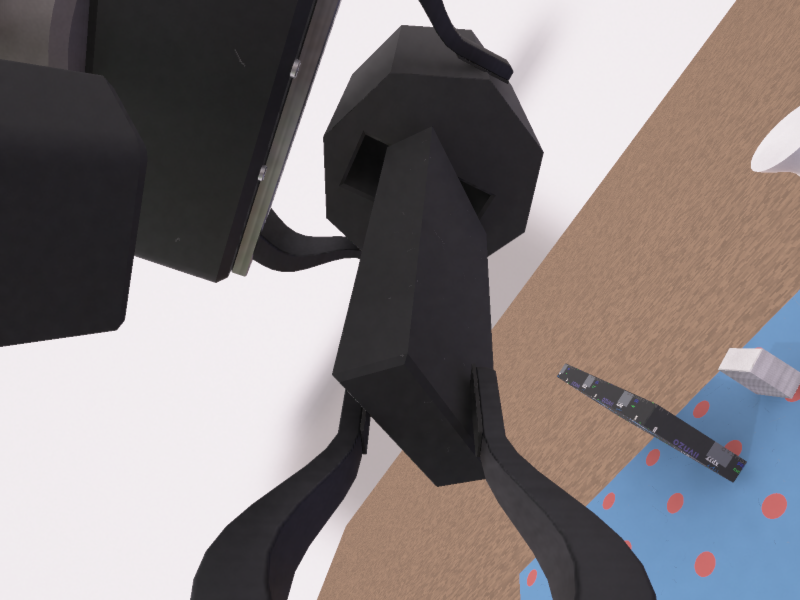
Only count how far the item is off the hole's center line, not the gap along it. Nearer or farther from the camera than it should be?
nearer
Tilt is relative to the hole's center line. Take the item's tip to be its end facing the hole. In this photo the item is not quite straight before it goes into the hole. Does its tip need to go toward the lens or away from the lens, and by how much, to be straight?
Away from the lens, 5°
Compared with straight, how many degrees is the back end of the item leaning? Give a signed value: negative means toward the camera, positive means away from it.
+5°
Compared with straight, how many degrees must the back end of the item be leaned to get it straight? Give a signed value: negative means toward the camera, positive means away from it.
-5°
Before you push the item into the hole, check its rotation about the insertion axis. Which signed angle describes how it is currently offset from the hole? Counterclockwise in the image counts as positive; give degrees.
-36°
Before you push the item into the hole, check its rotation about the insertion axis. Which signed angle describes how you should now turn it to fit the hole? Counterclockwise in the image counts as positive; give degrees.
+36°
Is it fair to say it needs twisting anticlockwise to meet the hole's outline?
Yes
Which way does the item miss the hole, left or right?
right
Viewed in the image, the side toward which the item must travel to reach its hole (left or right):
Left
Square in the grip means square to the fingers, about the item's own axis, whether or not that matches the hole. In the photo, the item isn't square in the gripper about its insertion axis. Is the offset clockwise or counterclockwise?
Counterclockwise
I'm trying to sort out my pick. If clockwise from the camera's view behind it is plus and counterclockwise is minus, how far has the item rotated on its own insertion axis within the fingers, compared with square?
-27°
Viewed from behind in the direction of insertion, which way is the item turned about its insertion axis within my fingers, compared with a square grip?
Anticlockwise
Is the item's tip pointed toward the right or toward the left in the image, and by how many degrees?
Toward the right, 3°
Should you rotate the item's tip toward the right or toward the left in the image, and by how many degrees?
Toward the left, 3°
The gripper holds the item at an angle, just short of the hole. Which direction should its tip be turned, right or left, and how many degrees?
Left, 3 degrees
